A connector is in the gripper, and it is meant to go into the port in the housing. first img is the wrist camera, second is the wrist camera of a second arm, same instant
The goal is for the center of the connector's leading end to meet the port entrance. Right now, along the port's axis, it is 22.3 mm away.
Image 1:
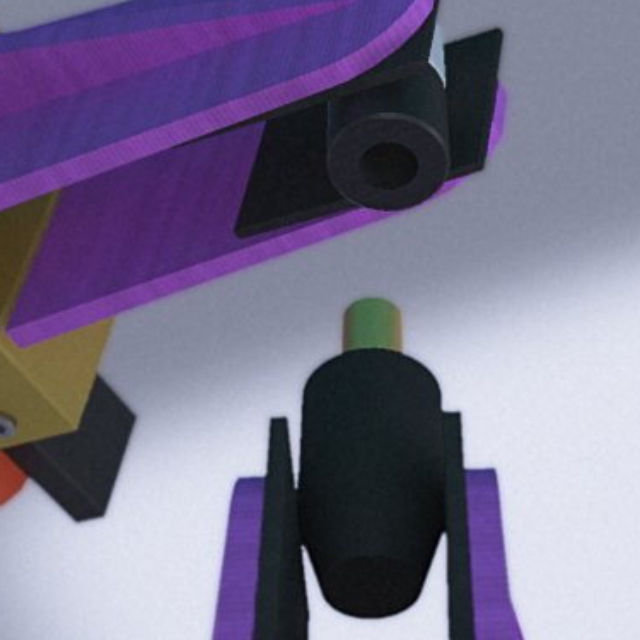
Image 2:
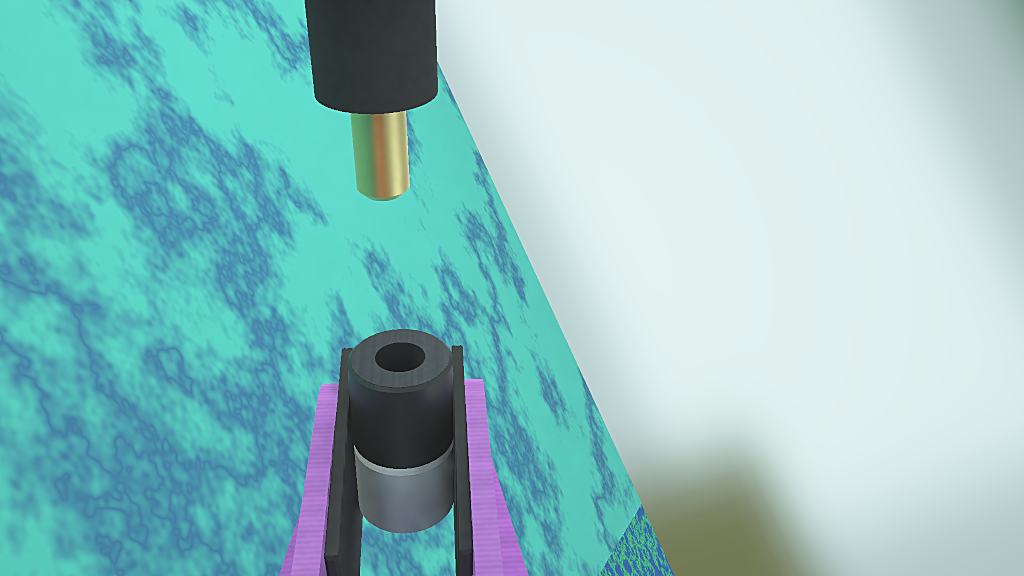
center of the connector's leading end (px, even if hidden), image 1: (372, 313)
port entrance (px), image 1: (388, 165)
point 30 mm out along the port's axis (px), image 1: (391, 374)
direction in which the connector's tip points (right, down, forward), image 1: [-0.07, -0.67, 0.74]
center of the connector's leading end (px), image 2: (383, 193)
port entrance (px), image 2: (400, 357)
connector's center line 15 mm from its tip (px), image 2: (373, 51)
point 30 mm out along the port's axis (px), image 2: (389, 118)
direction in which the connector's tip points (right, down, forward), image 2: [-0.01, 0.85, 0.53]
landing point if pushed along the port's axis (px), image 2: (392, 364)
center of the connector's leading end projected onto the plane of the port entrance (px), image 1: (372, 164)
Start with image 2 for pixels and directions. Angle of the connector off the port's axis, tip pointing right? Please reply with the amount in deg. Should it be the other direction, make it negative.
+1
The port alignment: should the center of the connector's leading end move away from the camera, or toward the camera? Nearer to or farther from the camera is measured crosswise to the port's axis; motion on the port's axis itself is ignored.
away
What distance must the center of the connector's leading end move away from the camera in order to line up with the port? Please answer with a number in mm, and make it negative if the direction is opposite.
+1.4
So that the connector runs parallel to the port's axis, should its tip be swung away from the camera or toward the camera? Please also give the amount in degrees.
0 degrees
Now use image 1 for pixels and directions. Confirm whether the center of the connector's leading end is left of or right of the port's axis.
left
